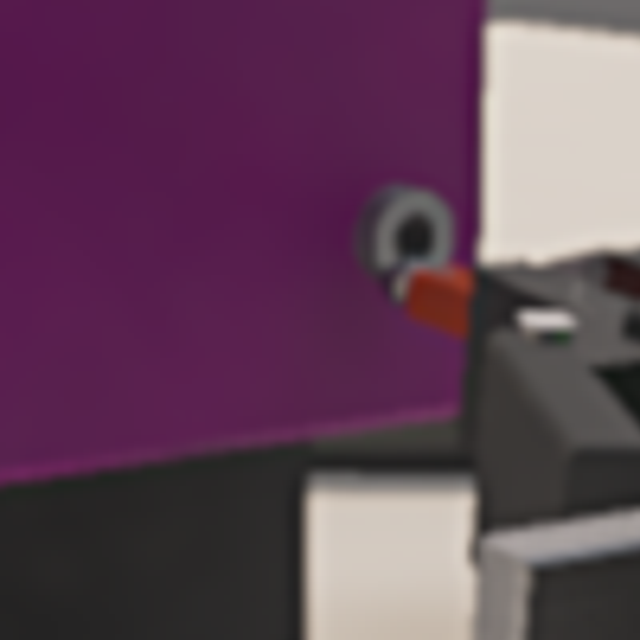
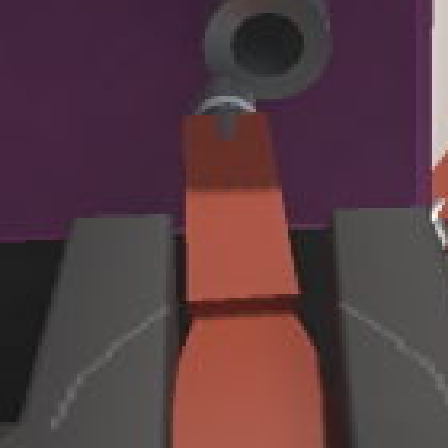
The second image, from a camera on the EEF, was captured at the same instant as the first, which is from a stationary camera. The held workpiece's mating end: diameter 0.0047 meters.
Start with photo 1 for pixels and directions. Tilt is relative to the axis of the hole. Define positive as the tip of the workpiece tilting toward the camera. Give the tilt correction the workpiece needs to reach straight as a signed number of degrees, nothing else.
-2.9
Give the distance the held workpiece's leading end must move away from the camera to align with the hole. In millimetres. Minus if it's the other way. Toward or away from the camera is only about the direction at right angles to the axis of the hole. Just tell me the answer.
2.4
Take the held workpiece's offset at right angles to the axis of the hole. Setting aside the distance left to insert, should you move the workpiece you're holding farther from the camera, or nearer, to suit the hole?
Farther
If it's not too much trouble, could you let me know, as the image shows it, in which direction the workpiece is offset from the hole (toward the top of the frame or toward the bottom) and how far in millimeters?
Toward the bottom of the frame, 4.1 mm
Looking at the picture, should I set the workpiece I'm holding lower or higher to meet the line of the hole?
higher
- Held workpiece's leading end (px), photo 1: (391, 277)
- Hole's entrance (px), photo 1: (414, 239)
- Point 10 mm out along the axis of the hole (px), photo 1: (481, 255)
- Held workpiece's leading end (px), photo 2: (221, 92)
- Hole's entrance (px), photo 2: (267, 44)
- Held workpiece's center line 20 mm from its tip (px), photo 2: (239, 276)
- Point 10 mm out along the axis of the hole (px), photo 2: (273, 120)
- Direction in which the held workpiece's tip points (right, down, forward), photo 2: [-0.07, -0.43, 0.90]
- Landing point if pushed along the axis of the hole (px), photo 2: (221, 85)
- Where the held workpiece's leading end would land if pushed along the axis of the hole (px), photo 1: (385, 276)
